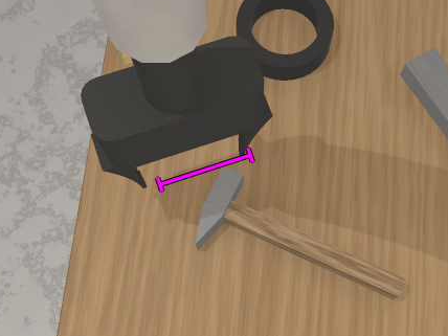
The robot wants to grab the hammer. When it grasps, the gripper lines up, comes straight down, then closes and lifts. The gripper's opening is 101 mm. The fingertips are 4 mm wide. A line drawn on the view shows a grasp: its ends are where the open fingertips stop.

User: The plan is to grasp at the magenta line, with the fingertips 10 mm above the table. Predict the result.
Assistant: The fingers miss it, and close on air.
